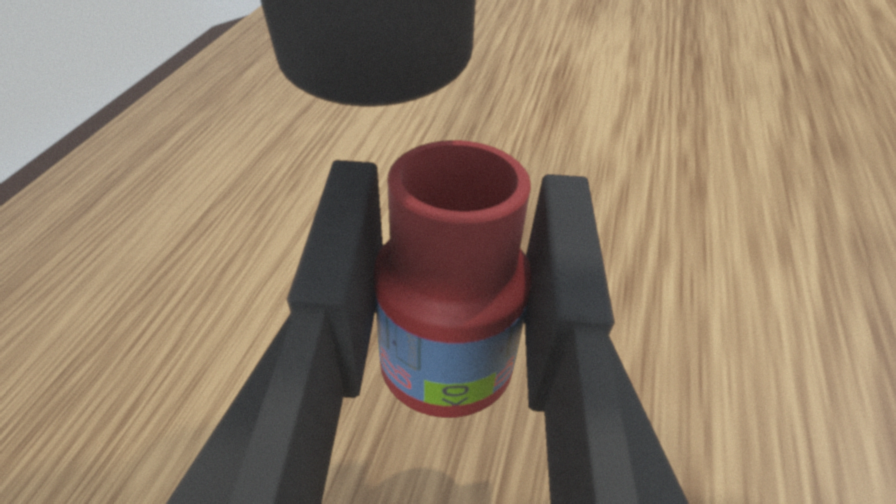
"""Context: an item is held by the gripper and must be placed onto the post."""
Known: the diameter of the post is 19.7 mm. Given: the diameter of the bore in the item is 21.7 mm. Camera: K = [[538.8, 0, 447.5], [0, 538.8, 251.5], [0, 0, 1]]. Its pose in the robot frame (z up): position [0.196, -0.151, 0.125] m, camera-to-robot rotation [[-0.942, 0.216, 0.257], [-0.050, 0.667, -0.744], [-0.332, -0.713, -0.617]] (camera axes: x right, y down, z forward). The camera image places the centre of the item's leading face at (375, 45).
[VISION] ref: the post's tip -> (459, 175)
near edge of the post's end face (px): (463, 220)
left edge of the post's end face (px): (387, 174)
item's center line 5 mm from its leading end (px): (372, 10)
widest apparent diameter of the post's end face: 144 px
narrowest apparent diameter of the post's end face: 81 px
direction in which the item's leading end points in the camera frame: [-0.01, 0.60, 0.80]
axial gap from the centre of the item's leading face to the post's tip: 12.8 mm
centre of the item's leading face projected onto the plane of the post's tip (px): (379, 130)
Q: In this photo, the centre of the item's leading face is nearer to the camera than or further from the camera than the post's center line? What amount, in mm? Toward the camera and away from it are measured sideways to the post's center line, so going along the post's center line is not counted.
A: 11.9 mm further
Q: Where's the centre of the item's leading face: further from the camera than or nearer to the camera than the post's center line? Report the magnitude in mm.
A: 11.9 mm further
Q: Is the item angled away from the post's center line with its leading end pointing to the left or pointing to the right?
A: right
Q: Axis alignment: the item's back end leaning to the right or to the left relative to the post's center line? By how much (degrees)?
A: 2.1° left
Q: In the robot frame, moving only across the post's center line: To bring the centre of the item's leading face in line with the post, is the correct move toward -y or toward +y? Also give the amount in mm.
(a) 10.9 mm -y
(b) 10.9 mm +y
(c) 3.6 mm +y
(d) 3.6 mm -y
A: b
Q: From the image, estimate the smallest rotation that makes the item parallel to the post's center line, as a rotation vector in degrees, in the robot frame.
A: [11, -1, 4]
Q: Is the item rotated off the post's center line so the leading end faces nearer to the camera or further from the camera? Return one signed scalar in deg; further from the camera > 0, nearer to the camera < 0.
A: 11.3
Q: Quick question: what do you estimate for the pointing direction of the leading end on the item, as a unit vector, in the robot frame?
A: [0.35, -0.20, -0.92]
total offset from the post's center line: 16.6 mm
